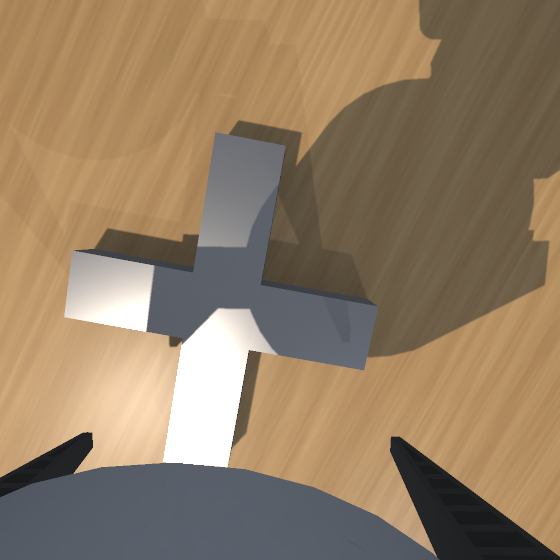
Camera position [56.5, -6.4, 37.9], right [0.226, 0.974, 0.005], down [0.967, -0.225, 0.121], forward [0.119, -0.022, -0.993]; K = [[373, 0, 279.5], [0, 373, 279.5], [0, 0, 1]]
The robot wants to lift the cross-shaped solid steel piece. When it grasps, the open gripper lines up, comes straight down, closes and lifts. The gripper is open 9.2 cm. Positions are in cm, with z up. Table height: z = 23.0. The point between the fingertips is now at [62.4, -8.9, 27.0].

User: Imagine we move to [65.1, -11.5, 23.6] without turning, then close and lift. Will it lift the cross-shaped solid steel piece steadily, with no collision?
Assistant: No.
